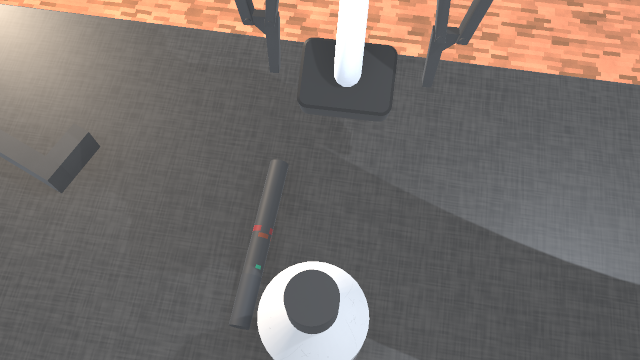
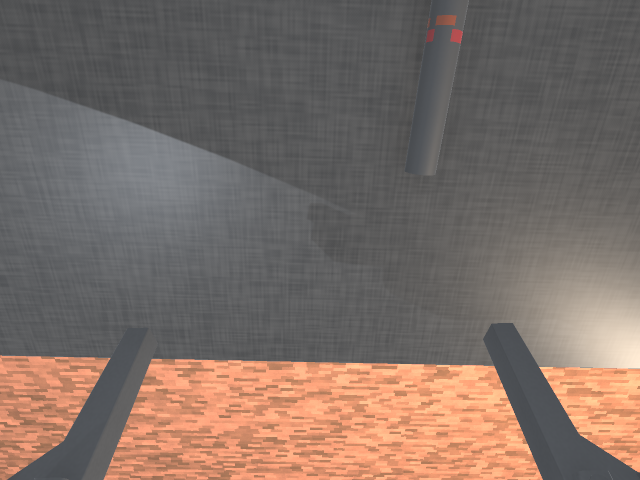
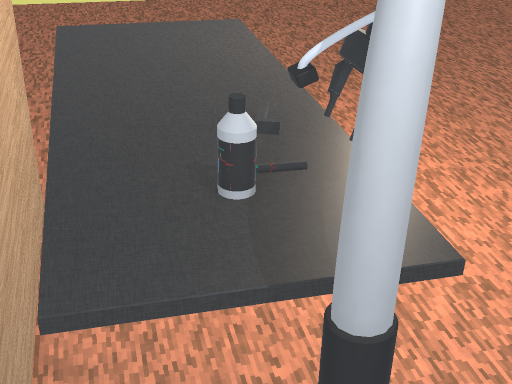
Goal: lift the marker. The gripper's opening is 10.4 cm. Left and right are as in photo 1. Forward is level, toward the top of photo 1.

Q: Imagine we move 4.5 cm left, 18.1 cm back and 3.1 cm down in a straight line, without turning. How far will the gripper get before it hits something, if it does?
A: About 8.4 cm
